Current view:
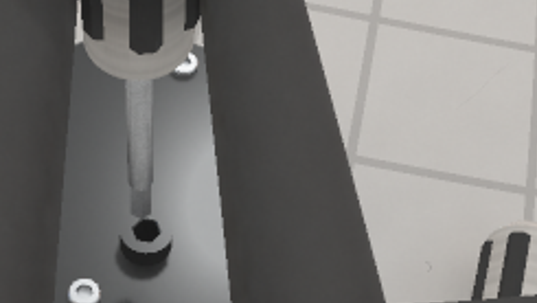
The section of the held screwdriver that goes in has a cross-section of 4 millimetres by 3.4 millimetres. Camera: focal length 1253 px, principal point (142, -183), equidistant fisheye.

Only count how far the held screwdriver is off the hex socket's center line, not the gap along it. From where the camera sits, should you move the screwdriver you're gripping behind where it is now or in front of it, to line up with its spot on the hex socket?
Behind
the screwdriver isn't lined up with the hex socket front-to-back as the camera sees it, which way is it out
forward, toward the camera
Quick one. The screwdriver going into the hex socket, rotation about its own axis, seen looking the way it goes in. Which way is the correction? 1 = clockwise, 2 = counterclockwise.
2
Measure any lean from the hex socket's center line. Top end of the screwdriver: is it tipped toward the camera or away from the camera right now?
toward
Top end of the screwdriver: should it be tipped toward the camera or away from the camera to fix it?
away
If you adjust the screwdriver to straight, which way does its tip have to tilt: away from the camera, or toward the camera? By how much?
Toward the camera, 2.2 degrees
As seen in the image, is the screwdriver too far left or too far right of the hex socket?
Too far left
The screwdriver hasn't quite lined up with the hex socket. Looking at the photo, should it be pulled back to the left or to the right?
It should be pulled back to the right.
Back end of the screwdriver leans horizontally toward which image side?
Left
